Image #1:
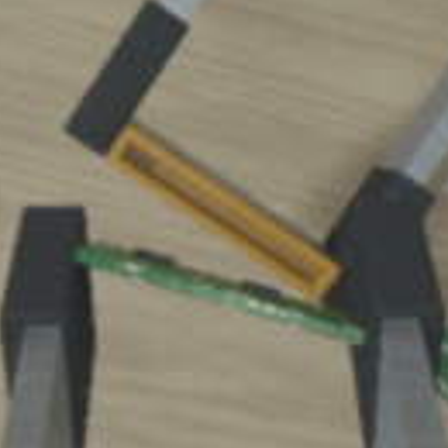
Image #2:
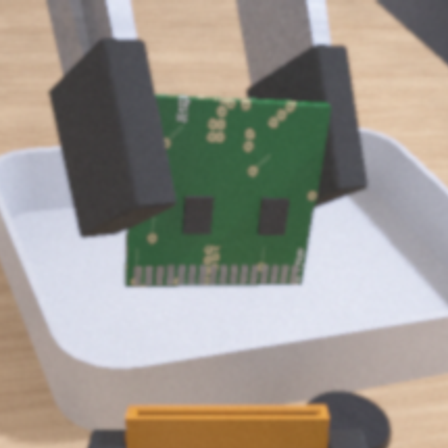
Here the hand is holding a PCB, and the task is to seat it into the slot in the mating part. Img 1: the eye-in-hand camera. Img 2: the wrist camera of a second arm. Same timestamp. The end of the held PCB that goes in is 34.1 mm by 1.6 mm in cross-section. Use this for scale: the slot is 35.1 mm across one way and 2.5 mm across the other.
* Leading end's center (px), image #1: (220, 282)
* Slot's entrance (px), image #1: (223, 216)
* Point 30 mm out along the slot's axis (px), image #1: (232, 249)
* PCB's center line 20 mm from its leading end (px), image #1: (221, 291)
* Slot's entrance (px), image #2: (227, 411)
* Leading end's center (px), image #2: (215, 285)
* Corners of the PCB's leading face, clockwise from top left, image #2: (123, 284), (299, 282), (302, 285), (125, 288)
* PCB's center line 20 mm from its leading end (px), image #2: (226, 173)
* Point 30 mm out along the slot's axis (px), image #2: (227, 254)
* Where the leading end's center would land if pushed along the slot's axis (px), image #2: (216, 400)
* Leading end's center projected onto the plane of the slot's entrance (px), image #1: (215, 253)

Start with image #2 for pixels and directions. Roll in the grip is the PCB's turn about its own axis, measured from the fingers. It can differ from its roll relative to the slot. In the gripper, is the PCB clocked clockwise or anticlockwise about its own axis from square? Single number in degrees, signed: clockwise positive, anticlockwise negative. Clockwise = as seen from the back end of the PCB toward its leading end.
17

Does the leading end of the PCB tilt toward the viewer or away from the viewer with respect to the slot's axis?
Away

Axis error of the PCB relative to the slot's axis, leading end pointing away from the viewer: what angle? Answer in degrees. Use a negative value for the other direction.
5

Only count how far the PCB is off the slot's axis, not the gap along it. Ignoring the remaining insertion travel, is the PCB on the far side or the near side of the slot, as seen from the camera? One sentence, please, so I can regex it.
It is on the far side.

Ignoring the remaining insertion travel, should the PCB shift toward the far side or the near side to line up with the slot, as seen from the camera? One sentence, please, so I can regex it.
It should shift toward the near side.

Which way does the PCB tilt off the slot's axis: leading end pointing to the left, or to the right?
Left

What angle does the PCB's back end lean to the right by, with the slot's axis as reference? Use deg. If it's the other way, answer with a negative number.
6

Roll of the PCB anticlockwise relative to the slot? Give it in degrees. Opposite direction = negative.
17
